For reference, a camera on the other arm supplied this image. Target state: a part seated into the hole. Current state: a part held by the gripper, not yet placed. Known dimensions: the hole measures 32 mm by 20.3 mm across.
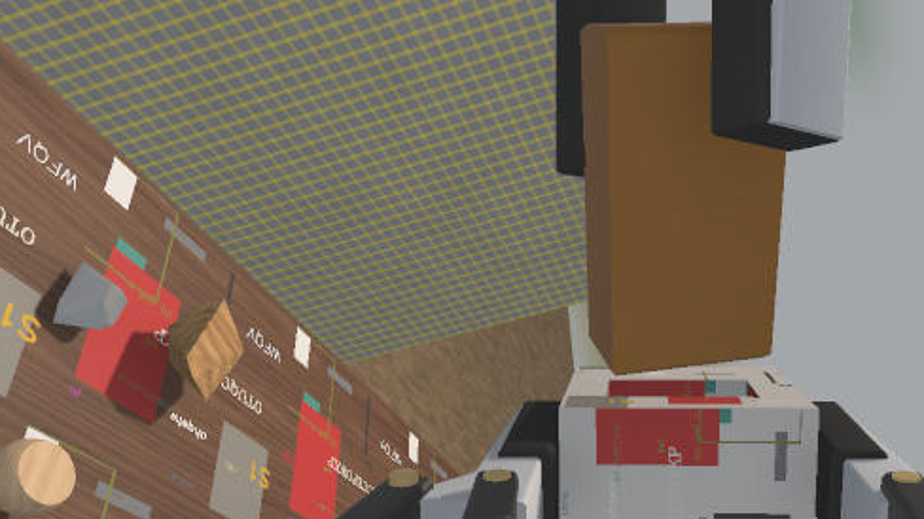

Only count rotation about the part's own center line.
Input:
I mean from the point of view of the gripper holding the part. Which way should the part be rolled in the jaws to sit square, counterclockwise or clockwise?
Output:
Counterclockwise
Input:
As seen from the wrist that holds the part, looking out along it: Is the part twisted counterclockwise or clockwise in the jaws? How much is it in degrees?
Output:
Clockwise, 26°
